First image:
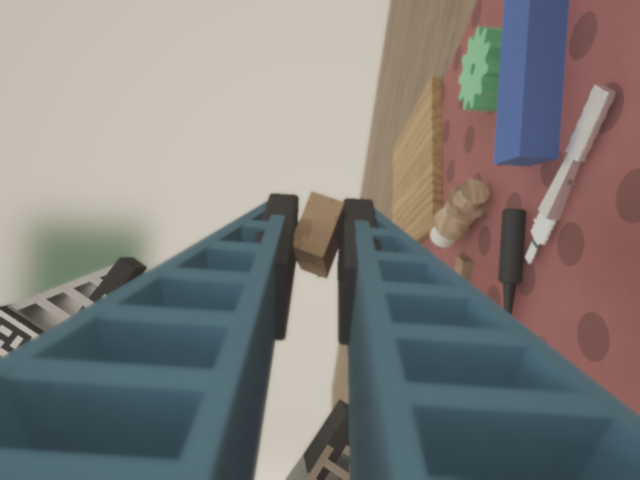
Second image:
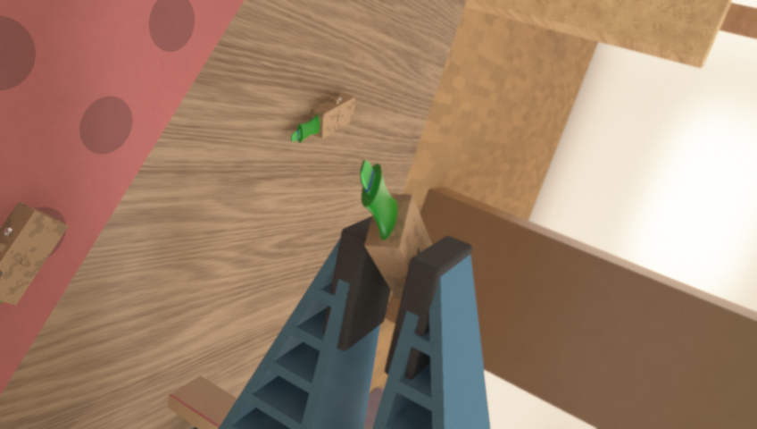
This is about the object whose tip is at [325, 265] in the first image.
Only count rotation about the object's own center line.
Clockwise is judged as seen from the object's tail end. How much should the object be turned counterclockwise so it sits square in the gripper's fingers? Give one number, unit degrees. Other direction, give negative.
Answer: 17

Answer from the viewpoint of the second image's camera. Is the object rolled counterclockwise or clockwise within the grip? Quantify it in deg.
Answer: 17 deg counterclockwise

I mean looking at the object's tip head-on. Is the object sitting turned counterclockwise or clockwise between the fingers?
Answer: counterclockwise
